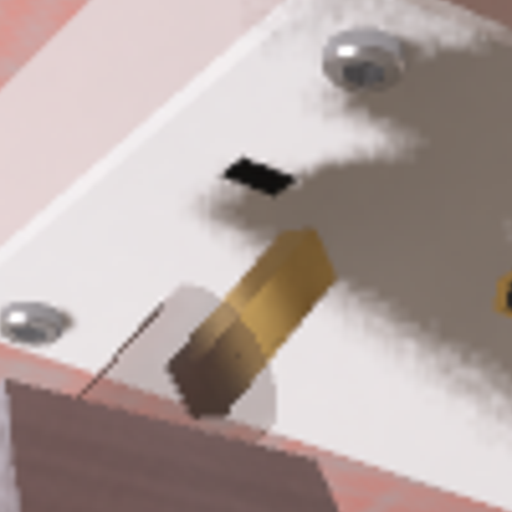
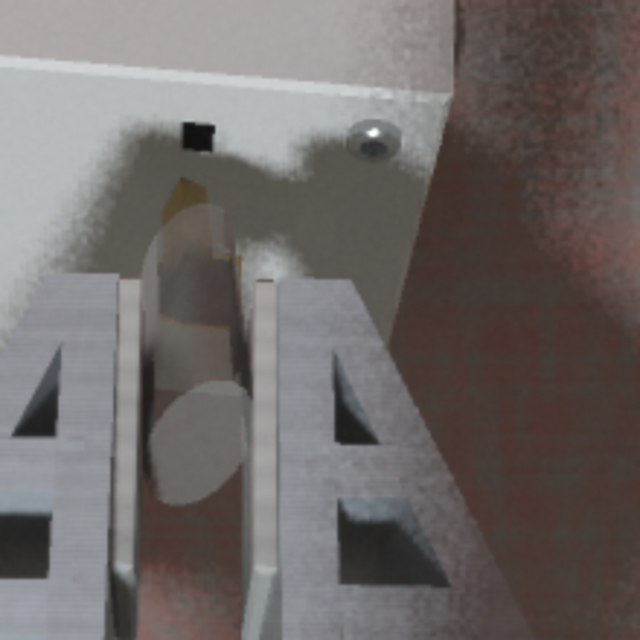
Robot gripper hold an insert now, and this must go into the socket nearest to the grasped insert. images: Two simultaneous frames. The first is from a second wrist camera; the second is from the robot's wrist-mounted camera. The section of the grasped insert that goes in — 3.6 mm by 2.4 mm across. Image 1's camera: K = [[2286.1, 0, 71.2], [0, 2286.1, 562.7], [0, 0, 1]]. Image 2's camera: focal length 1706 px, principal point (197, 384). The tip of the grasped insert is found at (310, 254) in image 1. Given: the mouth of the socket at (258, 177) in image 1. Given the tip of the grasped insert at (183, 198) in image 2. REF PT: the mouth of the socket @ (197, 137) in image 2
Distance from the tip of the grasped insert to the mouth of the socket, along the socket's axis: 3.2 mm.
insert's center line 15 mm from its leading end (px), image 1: (187, 400)
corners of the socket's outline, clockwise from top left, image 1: (218, 175), (242, 156), (299, 178), (274, 197)
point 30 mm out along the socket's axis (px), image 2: (162, 471)
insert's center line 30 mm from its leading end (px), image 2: (195, 384)
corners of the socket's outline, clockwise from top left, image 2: (181, 121), (215, 124), (213, 152), (181, 149)
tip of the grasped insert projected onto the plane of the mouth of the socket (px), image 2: (187, 166)
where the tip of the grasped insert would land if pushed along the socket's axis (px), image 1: (314, 206)
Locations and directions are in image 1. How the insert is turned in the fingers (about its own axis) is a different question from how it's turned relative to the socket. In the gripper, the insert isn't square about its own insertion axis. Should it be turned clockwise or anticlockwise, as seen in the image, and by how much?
anticlockwise, 25°
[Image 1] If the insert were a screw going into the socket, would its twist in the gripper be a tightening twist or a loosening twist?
It would be a tightening twist of 25 degrees.
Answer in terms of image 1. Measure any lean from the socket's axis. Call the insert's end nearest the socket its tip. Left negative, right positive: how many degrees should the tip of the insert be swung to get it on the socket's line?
-24°
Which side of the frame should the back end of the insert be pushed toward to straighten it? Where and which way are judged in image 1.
Right
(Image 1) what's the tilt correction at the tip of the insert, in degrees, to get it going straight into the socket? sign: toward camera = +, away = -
+23°
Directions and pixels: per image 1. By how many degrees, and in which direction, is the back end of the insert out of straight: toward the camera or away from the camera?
23°, toward the camera
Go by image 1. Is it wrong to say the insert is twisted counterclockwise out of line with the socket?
Yes
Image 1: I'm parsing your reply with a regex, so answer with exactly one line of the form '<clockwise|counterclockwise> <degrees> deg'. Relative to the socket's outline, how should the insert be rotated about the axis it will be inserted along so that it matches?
counterclockwise 24 deg
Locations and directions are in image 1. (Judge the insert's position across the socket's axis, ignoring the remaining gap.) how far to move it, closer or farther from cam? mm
closer, 2.9 mm
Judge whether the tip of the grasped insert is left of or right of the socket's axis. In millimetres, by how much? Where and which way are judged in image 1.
right, 3.4 mm
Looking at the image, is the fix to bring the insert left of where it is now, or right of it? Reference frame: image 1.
The fix is to bring it left.
